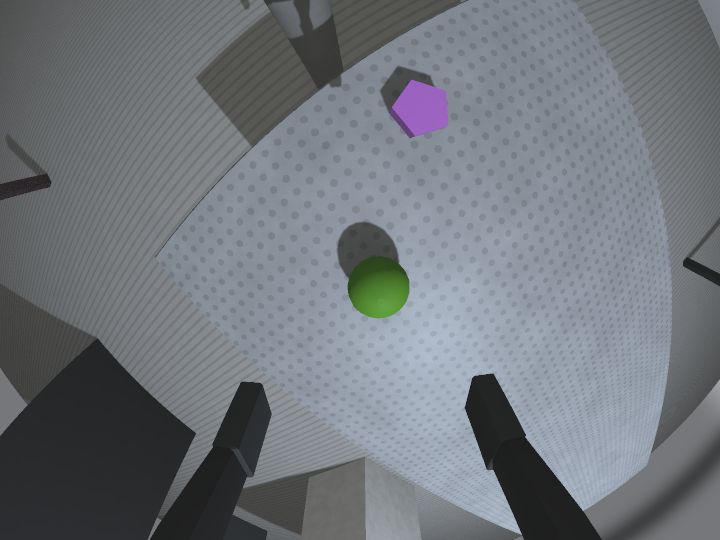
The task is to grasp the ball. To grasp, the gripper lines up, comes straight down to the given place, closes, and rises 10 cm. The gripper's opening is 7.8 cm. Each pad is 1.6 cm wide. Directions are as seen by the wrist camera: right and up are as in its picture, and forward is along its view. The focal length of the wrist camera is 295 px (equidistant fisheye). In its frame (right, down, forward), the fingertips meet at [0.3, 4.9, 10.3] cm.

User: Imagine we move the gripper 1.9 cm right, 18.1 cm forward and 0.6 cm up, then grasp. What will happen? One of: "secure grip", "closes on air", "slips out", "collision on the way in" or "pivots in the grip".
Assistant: slips out

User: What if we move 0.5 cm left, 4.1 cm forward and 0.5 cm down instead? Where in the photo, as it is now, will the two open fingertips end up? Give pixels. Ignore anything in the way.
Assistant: [282, 374] and [431, 370]

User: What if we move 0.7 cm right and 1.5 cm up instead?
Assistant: [281, 364] and [486, 355]
